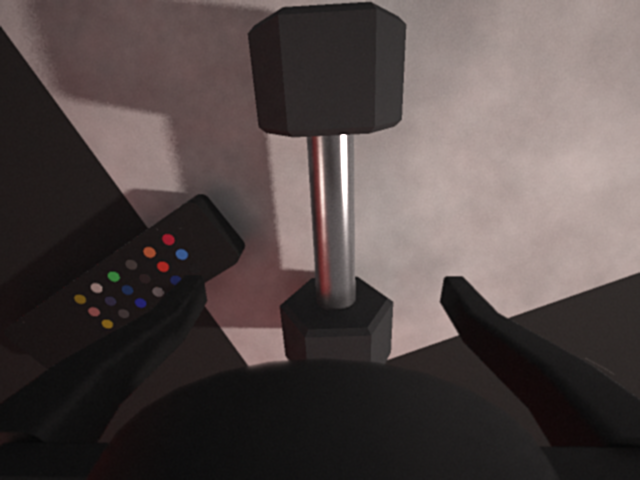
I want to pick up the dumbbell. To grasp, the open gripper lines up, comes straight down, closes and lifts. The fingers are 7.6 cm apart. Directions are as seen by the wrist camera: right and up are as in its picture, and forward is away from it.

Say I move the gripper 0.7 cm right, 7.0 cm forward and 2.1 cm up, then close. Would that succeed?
No

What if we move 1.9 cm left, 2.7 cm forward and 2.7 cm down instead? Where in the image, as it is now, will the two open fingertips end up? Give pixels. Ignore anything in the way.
(182, 346) and (370, 347)

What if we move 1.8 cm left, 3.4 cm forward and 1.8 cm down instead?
(192, 320) and (370, 321)

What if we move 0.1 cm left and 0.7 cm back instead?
(195, 293) and (447, 293)

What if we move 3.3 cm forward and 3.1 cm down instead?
(232, 350) and (412, 351)
